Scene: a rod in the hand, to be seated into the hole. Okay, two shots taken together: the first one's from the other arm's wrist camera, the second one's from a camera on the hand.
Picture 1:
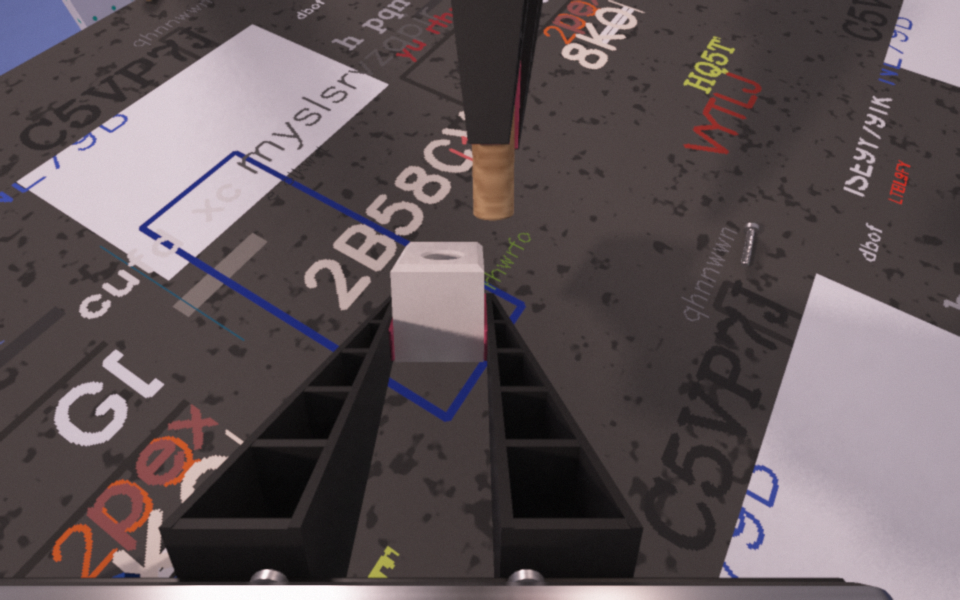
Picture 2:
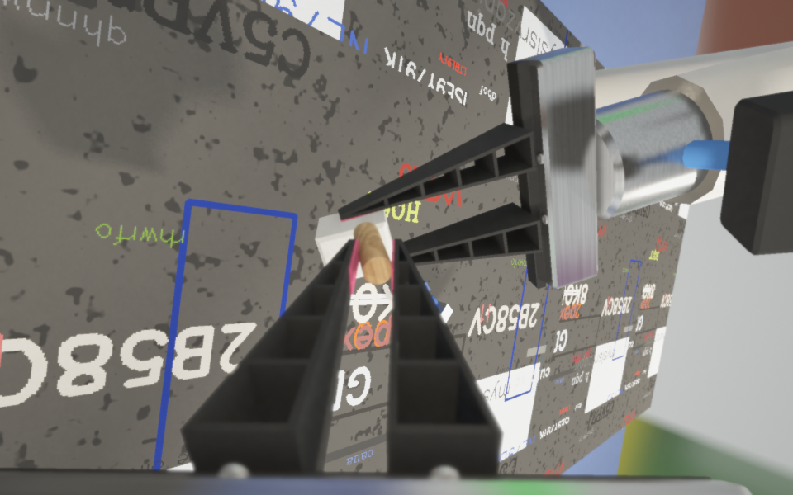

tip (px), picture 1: [493, 215]
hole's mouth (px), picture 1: [442, 254]
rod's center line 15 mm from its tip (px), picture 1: [493, 161]
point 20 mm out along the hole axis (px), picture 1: [441, 186]
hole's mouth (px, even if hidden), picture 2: [365, 252]
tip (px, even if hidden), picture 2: [365, 233]
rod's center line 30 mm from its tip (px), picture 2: [376, 265]
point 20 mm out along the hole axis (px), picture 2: [366, 272]
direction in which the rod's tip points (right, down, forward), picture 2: [-0.18, -0.43, 0.89]
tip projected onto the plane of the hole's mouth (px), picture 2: [365, 222]
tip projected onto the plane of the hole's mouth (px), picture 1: [493, 257]

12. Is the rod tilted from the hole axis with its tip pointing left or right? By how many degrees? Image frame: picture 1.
right, 1°

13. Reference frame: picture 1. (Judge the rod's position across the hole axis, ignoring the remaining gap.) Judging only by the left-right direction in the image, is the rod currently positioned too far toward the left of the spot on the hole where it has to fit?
No

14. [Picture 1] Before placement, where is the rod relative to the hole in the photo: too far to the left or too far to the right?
It's too far to the right.

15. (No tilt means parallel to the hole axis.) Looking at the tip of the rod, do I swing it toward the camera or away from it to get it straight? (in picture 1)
Toward

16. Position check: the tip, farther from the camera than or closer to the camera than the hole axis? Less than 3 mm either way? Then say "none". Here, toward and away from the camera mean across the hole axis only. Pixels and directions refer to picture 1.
closer

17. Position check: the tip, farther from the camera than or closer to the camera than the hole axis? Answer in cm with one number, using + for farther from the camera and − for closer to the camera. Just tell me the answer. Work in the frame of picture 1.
-0.39

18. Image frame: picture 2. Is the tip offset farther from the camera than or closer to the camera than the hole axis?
closer

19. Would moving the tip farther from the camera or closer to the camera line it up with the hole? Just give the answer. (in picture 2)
farther
